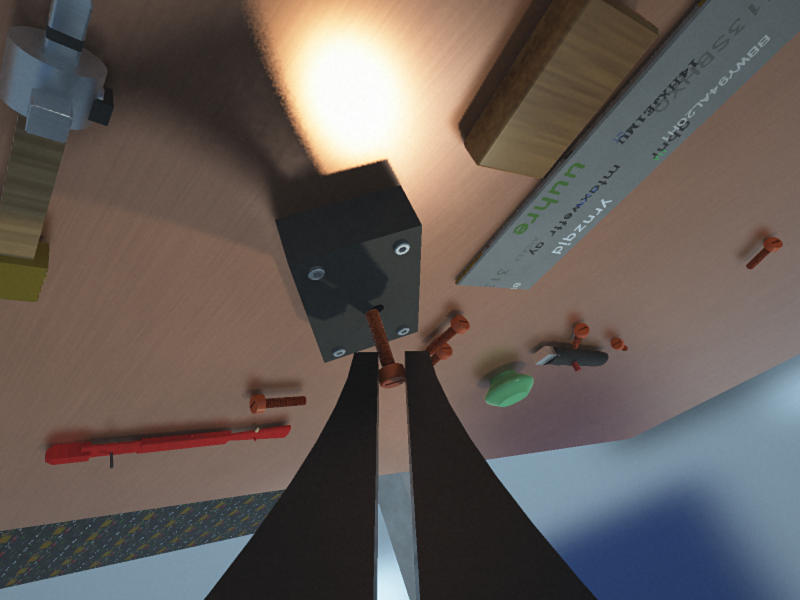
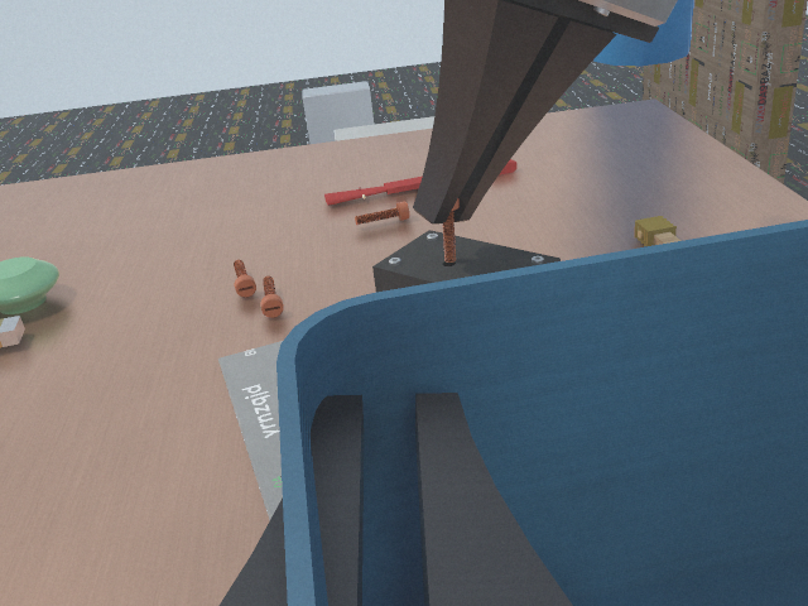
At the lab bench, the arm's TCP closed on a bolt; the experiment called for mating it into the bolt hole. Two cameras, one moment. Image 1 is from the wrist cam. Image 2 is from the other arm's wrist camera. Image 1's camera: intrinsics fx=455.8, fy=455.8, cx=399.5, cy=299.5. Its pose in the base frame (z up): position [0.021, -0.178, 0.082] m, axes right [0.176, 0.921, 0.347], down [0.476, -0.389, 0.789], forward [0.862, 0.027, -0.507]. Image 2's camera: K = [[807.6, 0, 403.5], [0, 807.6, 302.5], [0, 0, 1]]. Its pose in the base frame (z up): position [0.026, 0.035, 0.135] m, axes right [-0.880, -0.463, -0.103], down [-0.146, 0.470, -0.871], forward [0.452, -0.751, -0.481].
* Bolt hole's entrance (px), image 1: (377, 309)
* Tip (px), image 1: (371, 312)
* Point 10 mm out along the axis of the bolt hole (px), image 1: (388, 337)
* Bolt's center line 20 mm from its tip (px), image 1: (391, 373)
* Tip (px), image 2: (450, 260)
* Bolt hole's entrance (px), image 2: (449, 263)
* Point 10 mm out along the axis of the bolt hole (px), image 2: (446, 236)
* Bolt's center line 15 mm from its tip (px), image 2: (448, 218)
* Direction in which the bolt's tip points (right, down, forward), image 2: [0.08, 0.90, 0.44]
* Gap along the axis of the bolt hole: 0 mm
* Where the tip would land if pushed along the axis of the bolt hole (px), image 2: (450, 261)
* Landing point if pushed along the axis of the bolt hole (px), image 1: (371, 312)

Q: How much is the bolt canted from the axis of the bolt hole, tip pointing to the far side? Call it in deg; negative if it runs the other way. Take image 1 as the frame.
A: -0.3

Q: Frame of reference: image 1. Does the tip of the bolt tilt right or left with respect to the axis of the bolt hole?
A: Right

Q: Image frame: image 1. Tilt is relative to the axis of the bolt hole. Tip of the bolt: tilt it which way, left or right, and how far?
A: 3.3° to the left
